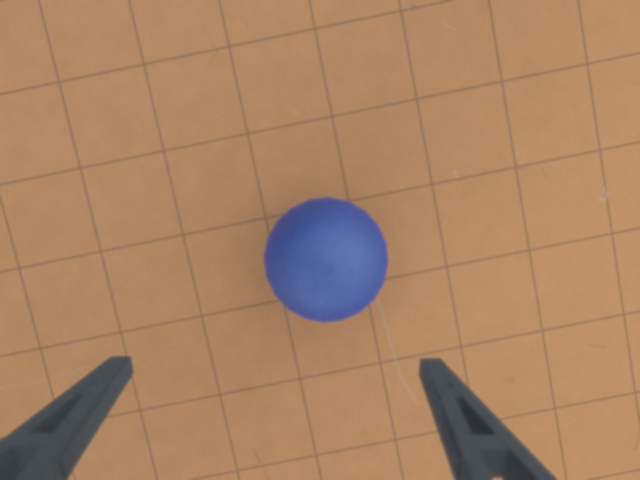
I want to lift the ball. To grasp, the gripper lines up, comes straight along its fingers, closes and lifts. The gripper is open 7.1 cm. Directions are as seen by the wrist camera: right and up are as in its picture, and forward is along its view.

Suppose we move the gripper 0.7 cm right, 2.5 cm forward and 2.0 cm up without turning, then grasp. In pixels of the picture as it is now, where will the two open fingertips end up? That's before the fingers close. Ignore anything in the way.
(190, 274) and (424, 276)

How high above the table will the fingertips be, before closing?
2.1 cm

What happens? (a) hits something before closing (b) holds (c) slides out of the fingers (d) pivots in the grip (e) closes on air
b
